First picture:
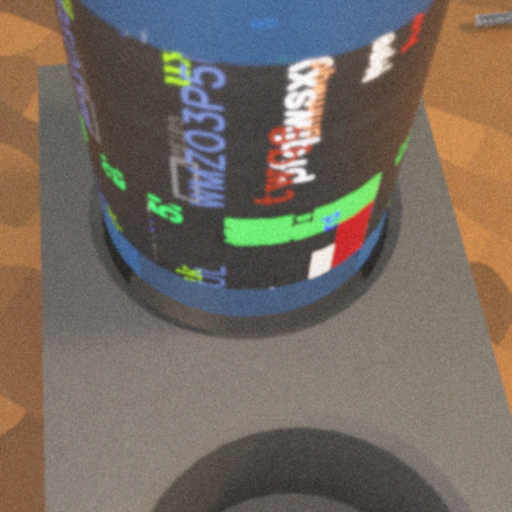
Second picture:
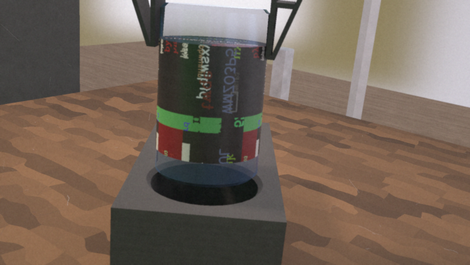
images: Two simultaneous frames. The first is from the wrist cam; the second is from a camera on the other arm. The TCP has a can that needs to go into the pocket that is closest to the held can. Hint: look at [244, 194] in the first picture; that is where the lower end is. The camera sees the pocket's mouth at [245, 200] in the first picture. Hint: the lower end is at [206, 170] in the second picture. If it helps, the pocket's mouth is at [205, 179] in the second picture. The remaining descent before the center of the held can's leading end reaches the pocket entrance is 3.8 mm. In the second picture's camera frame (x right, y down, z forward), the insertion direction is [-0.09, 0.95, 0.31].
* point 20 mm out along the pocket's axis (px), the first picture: [244, 123]
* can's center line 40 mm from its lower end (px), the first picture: [250, 22]
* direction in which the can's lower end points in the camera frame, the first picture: [-0.03, 0.43, 0.90]
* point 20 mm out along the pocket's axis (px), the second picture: [208, 138]
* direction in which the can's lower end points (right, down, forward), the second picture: [-0.07, 0.97, 0.25]
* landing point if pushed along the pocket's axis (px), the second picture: [205, 178]
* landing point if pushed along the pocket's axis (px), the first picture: [244, 207]
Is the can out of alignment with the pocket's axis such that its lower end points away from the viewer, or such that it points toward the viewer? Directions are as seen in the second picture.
toward
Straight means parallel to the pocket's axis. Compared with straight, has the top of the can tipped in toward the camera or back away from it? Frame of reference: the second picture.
It has tipped 4 degrees back away from the camera.
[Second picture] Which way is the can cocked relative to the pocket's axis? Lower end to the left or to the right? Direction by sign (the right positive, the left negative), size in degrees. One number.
1
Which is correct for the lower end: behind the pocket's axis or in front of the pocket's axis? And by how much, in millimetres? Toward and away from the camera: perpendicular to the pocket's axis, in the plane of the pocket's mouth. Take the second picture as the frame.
behind, 1.4 mm
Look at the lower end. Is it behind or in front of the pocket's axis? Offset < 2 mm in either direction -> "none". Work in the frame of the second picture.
none
